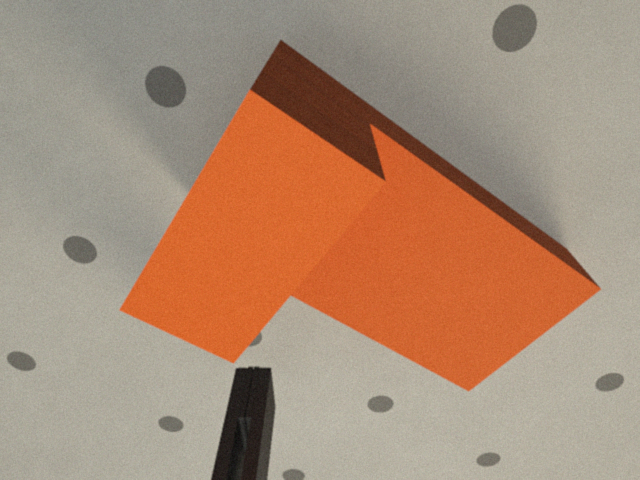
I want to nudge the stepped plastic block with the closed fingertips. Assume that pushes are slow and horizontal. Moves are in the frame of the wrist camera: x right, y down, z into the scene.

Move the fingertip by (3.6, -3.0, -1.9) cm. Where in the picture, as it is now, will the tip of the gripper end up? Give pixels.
(404, 277)

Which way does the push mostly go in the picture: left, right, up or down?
right

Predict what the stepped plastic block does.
It slides, and turns counterclockwise by about 30° (seen from above).

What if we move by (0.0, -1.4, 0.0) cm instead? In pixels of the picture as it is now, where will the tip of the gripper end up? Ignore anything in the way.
(256, 333)

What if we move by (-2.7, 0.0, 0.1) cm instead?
(156, 384)

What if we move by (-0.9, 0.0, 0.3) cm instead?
(223, 382)
